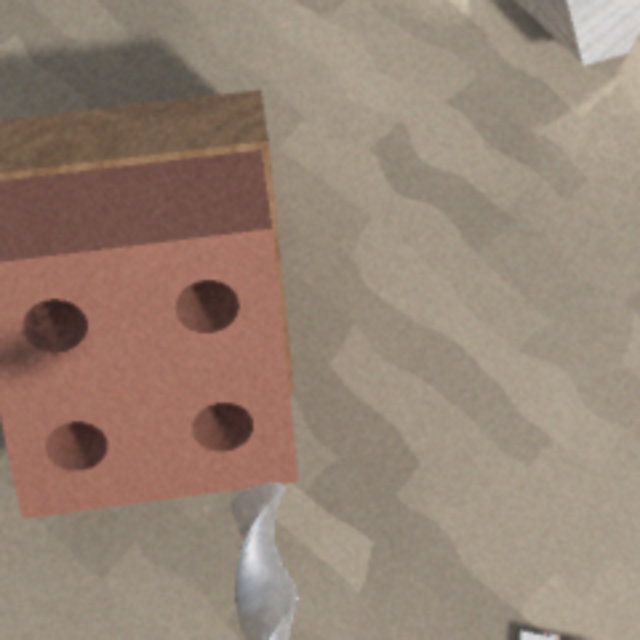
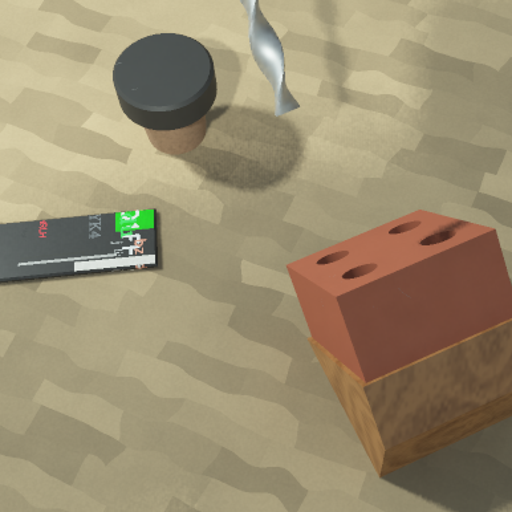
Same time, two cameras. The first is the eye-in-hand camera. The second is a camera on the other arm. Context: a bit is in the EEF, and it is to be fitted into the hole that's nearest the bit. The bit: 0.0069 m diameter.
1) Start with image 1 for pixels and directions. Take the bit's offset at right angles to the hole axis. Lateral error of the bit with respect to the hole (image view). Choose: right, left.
Right
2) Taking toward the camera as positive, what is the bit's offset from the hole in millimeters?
2 mm
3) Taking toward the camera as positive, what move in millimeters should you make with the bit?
-2 mm
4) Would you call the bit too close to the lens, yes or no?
Yes
